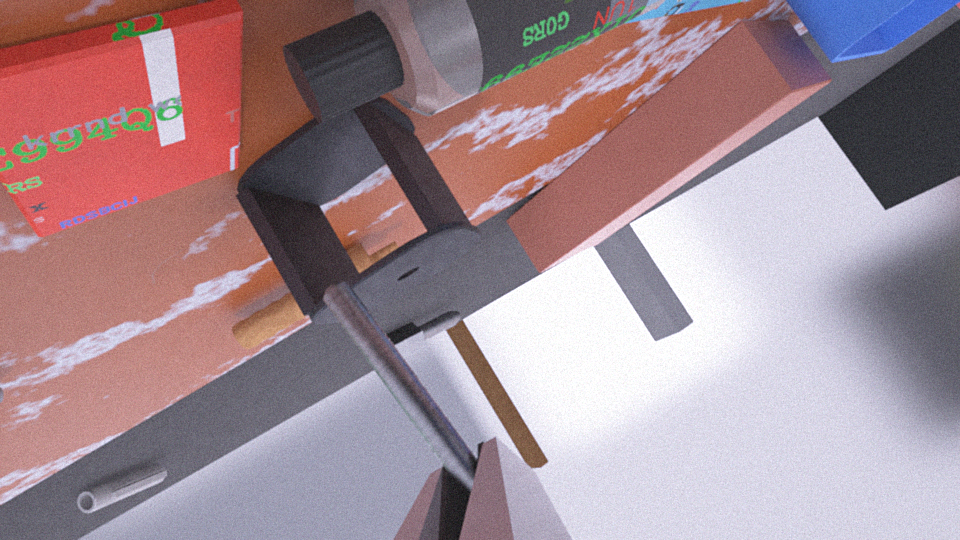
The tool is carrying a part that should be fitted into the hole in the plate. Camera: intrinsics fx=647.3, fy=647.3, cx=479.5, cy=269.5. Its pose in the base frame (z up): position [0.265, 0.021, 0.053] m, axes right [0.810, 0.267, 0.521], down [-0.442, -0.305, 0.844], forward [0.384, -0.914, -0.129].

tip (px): (333,287)
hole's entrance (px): (408,273)
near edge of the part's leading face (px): (330,285)
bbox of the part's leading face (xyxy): [324, 281, 341, 294]
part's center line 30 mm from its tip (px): (446,443)
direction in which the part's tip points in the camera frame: [-0.61, -0.77, 0.20]
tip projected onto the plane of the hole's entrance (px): (332,285)
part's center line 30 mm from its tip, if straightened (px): (429,454)
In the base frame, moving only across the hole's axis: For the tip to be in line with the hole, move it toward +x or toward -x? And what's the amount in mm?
+x, 18 mm
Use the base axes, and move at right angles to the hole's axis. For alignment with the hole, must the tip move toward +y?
no
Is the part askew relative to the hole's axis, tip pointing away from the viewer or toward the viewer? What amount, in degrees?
away, 5°
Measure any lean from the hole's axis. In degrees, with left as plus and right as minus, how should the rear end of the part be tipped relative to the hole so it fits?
+6°
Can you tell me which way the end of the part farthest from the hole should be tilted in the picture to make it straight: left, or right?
Left
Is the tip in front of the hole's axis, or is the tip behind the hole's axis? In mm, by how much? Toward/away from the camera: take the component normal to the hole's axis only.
in front, 25 mm
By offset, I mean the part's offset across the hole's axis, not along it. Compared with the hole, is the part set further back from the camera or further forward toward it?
Further forward
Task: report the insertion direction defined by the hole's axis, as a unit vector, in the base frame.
[0.00, 0.00, -1.00]
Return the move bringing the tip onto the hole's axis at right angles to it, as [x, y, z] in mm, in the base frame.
[18.2, -20.7, 0.0]
